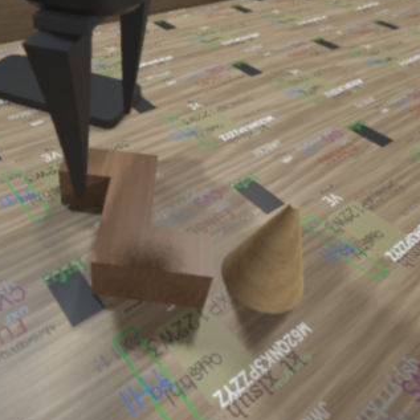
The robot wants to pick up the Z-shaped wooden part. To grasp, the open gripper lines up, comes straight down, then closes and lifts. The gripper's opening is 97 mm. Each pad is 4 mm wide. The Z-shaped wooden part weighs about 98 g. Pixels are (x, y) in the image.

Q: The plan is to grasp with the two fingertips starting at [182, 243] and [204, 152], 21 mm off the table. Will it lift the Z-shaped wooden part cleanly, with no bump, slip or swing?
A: No.
